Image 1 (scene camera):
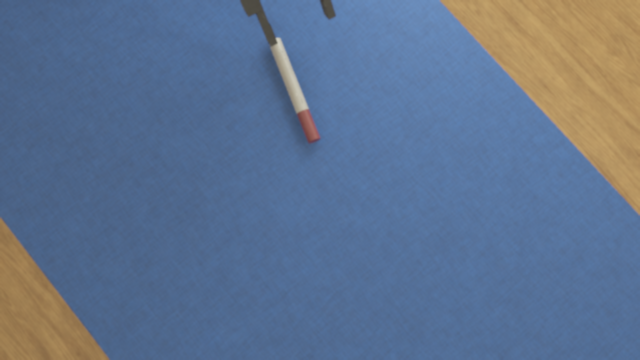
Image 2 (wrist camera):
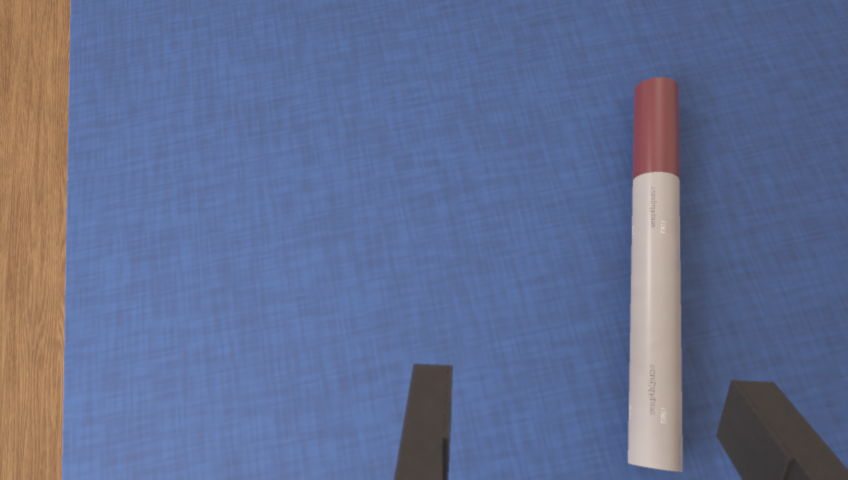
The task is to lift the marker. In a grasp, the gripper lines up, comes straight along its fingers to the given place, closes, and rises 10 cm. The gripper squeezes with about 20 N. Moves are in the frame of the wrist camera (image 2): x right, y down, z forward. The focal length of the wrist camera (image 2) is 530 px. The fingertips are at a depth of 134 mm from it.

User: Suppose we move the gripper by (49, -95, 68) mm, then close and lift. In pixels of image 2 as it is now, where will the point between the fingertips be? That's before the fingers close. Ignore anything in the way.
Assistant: (660, 97)

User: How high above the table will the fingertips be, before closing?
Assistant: 16 mm

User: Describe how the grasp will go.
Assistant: It's held firmly, and lifts cleanly.
